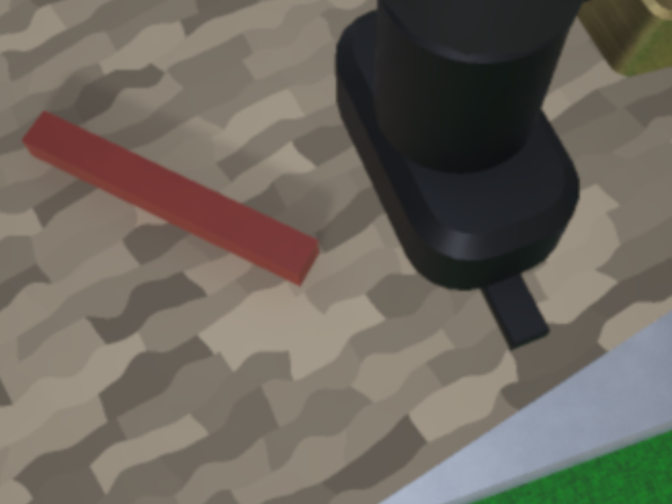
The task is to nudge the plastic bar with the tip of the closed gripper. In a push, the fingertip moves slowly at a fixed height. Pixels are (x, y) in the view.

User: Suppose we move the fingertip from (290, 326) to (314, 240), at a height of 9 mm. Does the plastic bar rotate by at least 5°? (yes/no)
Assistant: yes
